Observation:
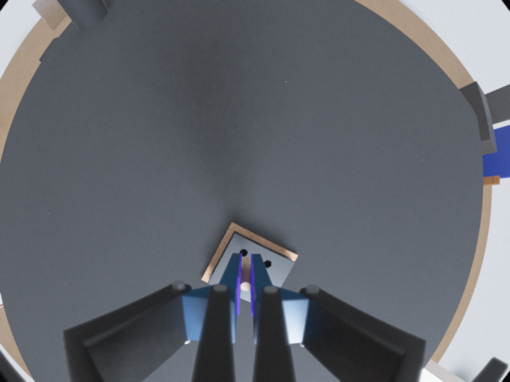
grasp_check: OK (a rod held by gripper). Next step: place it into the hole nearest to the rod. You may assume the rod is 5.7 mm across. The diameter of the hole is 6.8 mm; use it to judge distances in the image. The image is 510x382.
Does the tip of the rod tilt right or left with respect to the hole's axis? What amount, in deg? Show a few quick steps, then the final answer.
Tip at (246, 260)
30 mm back along its center line: (245, 274)
If it were straight, that would be at (250, 274)
The difference has a component of 4.4 px left
At about 1.63 px/mm, that's 4.4 / 1.63 = 2.7 mm
Its back end leans asin(2.7 / 30) = 5° that way, so its tip points right
Answer: right, 5°
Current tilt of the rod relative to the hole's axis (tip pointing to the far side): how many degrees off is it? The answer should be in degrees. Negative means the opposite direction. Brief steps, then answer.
If it were straight, the rod would be seen about 18° from end-on
It's seen about 17° from end-on
Its back end leans 18 - 17 = 1° to the near side, so its tip points to the far side
Answer: 1
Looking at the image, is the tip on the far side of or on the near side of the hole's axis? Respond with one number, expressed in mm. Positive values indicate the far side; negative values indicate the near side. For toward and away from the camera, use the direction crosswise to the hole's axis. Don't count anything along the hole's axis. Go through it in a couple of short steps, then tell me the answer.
Tip at (246, 260), hole at (243, 252)
Gap along the axis ≈ 13.3 mm
Pushed straight in, it lands at (244, 255)
Its miss has a component of 2.8 px to the far side
Scale that way ≈ 1.14 px/mm
Offset = 2.8 / 1.14 = 2.5 mm
Answer: 2.5
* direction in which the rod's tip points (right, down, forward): [-0.04, 0.05, 1.00]
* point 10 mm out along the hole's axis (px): (244, 256)
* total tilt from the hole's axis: 5°
